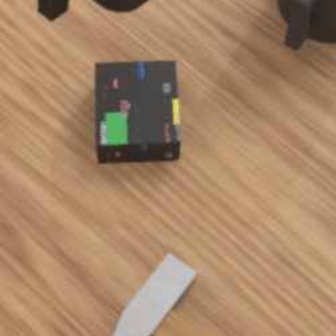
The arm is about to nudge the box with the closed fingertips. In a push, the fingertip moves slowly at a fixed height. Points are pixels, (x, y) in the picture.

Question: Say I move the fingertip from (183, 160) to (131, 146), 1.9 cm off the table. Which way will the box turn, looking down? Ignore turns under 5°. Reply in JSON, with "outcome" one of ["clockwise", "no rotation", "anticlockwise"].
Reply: {"outcome": "clockwise"}
